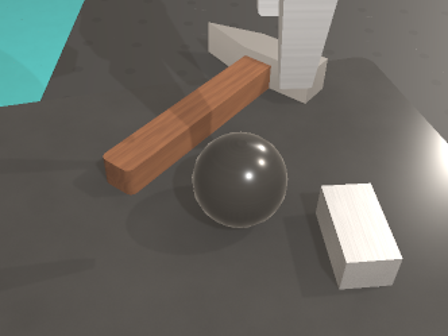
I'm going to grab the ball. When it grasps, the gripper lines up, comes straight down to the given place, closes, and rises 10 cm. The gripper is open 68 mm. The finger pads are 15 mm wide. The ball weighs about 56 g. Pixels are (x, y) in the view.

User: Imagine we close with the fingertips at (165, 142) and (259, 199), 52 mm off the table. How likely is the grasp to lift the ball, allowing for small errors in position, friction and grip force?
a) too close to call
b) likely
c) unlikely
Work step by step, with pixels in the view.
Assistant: Way in: clear.
Between the pads: nothing. They close 1 mm short of it.
Answer: c
